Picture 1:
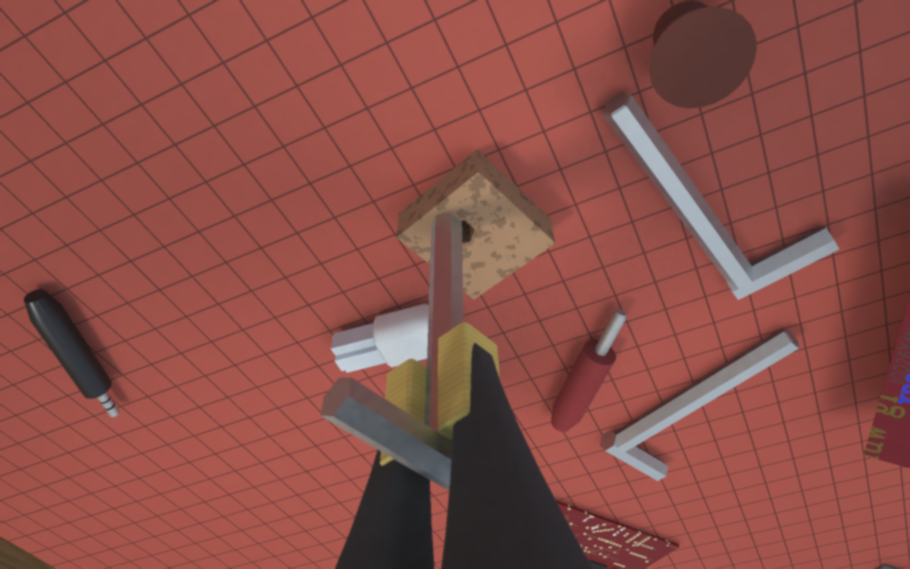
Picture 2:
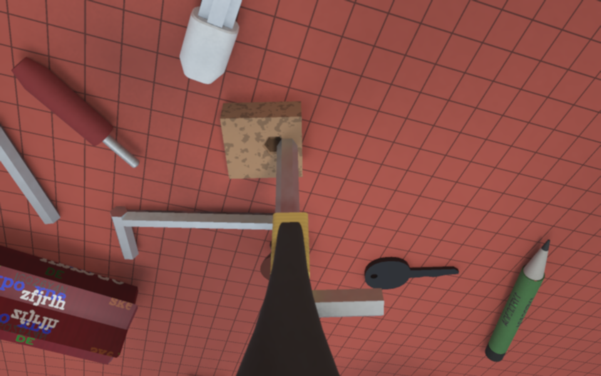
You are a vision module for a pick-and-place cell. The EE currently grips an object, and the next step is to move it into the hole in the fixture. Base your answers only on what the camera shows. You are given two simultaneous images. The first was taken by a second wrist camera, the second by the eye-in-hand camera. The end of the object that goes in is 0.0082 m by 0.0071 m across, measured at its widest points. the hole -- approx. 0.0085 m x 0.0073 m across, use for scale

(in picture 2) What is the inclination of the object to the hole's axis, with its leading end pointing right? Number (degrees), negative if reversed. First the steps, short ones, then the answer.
Leading end at [287, 145]
30 mm back along its center line: [287, 196]
If it were straight, that would be at [287, 196]
The difference has a component of 0.0 px right
At about 2.89 px/mm, that's 0.0 / 2.89 = 0.0 mm
Its rear end leans asin(0.0 / 30) = 0° that way
Final answer: 0
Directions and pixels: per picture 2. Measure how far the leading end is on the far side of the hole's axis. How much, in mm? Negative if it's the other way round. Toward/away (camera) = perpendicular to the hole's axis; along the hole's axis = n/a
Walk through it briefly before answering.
Picture 2: leading end at [287, 145], hole at [274, 145]
Picture 1: leading end at [446, 223], hole at [459, 234]
Let g be the gap along the axis, d the offset away from picture 2's camera, and s the offset to the right in picture 2
s ≈ 5.0 mm
In picture 2 it looks -0.3 mm out along the axis: 0.59 g + 0.81 d - 0.02 s = -0.3
In picture 1 it looks -2.8 mm out along the axis: 0.6 g - 0.51 d - 0.62 s = -2.8
Solving: g = 0.2 mm, d = -0.4 mm
Final answer: -0.4
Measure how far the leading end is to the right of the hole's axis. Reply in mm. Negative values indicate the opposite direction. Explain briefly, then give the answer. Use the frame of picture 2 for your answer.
Leading end at [287, 145], hole at [274, 145]
Gap along the axis ≈ 0.1 mm
Pushed straight in, it lands at [287, 145]
Its miss has a component of 12.6 px right
Scale that way ≈ 2.53 px/mm
Offset = 12.6 / 2.53 = 5.0 mm
Final answer: 5.0
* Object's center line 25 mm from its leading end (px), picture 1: [446, 286]
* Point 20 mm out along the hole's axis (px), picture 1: [460, 283]
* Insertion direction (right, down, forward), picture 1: [0.00, -0.66, 0.75]
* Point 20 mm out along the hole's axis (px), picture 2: [273, 178]
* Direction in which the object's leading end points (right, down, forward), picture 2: [-0.02, -0.66, 0.75]
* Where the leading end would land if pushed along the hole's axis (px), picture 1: [446, 223]
